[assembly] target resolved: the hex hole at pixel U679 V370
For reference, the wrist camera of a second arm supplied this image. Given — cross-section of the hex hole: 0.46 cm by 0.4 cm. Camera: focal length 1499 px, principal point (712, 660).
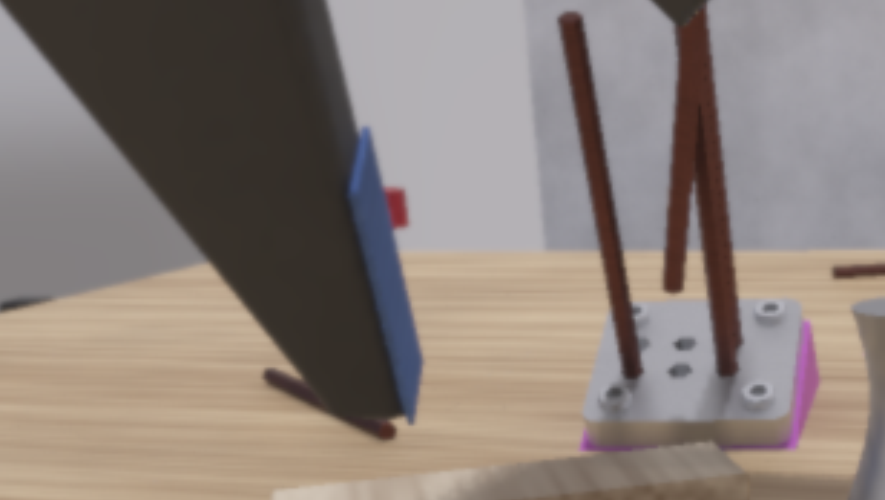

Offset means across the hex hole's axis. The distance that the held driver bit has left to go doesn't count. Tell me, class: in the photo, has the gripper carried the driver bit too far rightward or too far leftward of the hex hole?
It has carried it too far rightward.

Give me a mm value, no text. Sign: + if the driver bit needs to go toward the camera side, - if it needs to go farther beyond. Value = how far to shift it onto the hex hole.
-6

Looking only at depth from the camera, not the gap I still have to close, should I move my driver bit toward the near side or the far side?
Toward the far side.

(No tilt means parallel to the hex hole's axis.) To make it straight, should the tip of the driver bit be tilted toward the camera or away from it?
The tip should be tilted 5° toward the camera.

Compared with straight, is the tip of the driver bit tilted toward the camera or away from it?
The tip is tilted 5° away from the camera.

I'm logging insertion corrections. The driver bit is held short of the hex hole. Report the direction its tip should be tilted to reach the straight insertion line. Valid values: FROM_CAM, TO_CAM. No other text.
TO_CAM

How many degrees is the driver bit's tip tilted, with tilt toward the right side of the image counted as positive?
-10°

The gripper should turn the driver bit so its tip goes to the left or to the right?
So the tip goes to the right.

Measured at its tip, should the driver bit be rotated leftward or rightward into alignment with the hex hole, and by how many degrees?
Rightward, 10°
